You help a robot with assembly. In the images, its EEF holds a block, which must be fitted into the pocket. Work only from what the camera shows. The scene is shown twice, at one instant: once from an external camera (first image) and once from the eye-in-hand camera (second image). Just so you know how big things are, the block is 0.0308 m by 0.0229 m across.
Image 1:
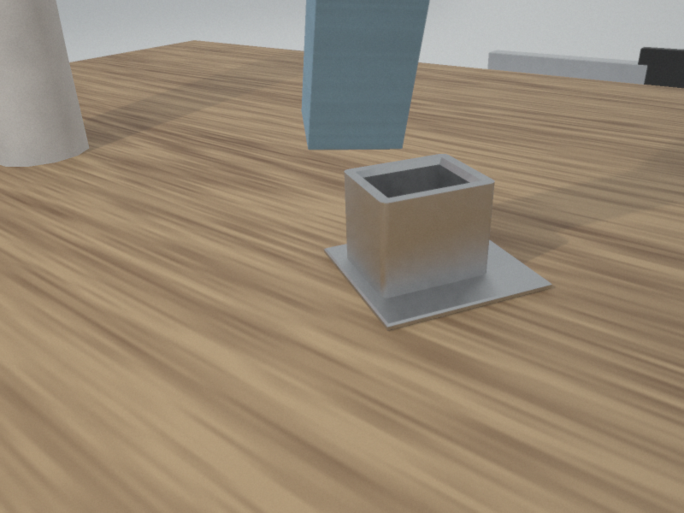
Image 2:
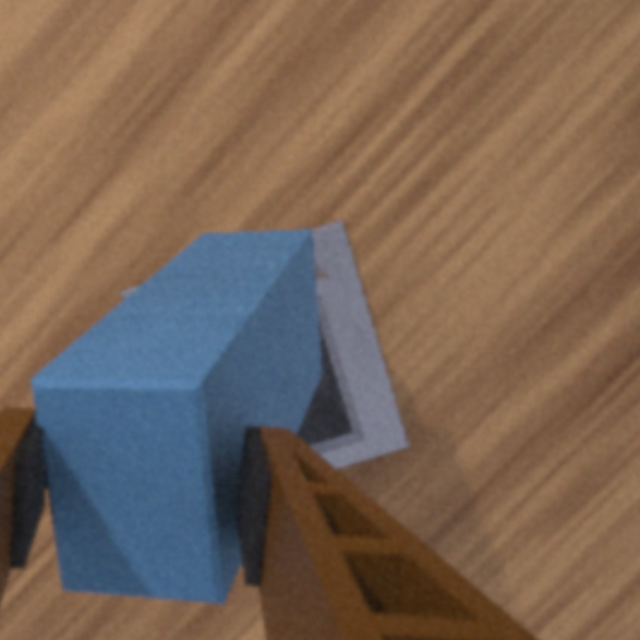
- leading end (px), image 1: (350,131)
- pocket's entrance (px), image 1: (416,176)
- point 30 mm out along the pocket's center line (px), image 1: (419,92)
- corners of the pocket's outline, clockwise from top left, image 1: (362,172), (439,159), (474,179), (390,195)
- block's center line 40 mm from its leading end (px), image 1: (363,12)
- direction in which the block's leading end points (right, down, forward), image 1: [-0.08, 0.70, 0.71]
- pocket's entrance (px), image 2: (284,387)
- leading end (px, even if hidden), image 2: (263,302)
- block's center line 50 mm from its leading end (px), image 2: (200,390)
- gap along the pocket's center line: 19.8 mm
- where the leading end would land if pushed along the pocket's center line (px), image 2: (255,285)
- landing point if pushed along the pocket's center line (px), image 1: (351,186)
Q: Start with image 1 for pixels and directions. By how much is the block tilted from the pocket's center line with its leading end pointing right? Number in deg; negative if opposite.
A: -8
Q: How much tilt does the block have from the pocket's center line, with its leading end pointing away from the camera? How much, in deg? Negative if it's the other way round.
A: 16
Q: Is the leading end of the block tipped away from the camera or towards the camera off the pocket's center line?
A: away
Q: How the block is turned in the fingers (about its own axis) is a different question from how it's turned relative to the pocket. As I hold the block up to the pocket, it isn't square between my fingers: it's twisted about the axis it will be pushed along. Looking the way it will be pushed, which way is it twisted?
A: Counterclockwise
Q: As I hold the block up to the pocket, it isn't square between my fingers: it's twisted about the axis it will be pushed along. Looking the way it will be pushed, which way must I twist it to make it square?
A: Clockwise
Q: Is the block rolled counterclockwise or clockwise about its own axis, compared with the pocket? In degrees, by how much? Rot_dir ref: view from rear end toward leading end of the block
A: clockwise, 13°
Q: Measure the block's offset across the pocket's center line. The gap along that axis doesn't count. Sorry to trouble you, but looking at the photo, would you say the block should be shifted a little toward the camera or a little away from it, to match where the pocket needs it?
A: away
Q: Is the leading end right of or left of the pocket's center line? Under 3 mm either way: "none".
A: left
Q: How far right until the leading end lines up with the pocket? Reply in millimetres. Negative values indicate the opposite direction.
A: 23.2
